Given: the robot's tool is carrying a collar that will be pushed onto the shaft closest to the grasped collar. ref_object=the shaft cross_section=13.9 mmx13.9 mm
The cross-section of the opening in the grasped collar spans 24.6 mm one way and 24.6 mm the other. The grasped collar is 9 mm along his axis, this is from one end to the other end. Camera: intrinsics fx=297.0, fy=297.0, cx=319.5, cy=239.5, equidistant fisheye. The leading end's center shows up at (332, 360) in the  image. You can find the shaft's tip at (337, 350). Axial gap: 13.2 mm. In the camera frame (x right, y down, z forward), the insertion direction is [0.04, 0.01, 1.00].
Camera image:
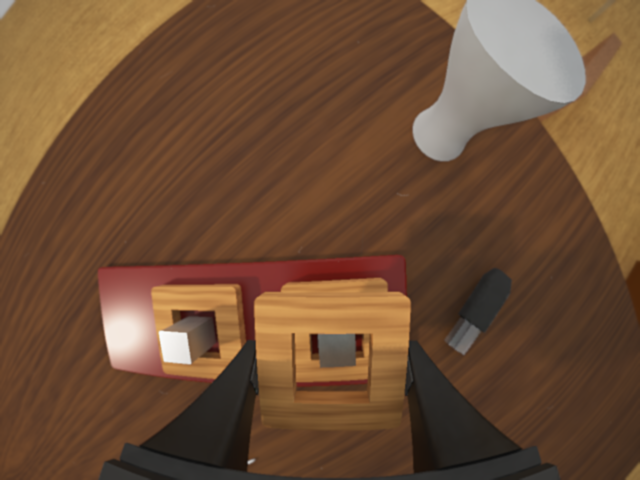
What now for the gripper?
Turn the collar 3° counterclockwise, as seen from its back end. Then slide it straight on.
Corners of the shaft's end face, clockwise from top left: (317, 334), (354, 332), (355, 366), (319, 367)
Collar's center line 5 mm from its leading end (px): (332, 366)
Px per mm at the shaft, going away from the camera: 2.4
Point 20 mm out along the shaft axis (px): (338, 372)
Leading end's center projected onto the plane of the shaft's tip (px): (332, 347)
